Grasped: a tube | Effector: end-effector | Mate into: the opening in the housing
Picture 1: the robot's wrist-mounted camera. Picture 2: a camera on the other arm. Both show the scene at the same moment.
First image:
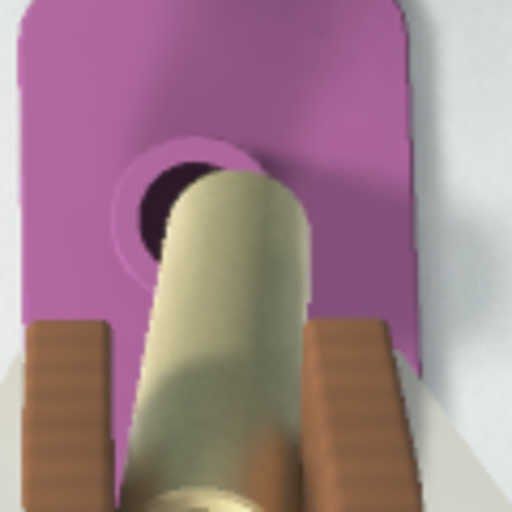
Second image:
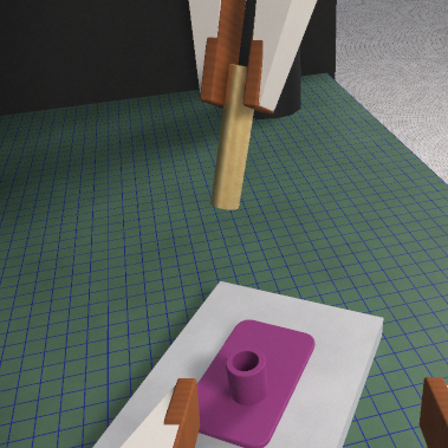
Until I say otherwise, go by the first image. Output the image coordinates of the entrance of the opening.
[196, 219]
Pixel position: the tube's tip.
[238, 236]
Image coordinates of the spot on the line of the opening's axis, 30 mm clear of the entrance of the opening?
[207, 226]
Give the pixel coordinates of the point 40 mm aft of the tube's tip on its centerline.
[211, 497]
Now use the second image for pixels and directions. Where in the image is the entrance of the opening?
[245, 360]
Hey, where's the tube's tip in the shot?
[224, 205]
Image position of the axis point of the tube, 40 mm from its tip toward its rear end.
[240, 94]
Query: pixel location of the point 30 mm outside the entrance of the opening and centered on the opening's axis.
[239, 314]
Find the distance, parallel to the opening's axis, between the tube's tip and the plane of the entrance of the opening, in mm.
85.8 mm
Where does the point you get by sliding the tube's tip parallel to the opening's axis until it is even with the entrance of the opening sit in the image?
[244, 361]
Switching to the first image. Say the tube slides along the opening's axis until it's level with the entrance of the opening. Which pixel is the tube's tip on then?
[196, 214]
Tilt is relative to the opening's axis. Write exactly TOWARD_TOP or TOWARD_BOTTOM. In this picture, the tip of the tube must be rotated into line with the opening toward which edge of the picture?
TOWARD_BOTTOM
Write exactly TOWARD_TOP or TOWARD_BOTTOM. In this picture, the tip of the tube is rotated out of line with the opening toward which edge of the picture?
TOWARD_TOP
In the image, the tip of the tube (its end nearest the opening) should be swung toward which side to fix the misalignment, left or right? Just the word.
left
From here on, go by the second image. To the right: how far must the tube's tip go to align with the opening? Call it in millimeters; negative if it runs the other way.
0.3
